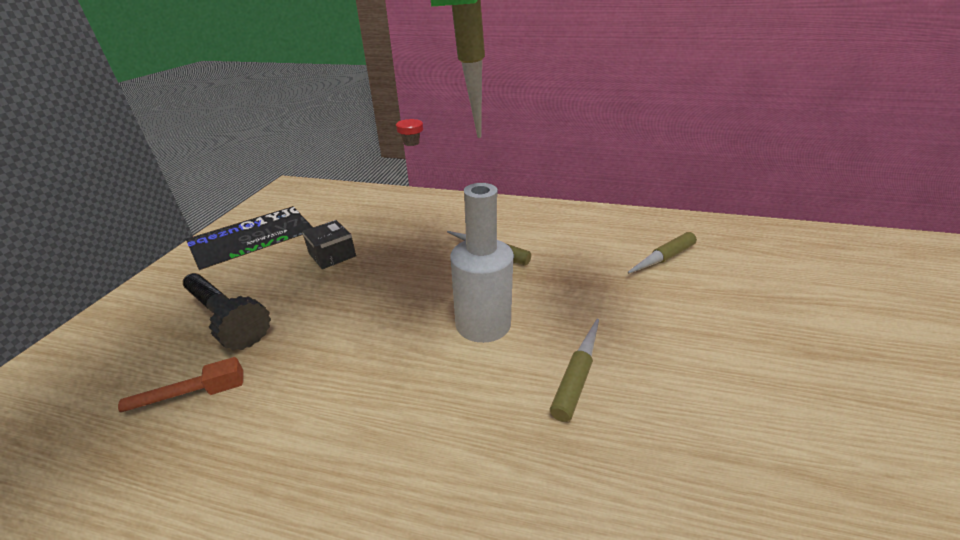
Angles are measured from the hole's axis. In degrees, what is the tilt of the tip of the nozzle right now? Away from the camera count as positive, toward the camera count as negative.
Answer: +4°
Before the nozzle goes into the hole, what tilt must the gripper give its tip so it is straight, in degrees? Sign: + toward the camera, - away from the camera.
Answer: +4°
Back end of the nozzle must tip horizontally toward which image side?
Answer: Right
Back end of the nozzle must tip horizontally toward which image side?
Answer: Right
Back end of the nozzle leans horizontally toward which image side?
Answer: Left
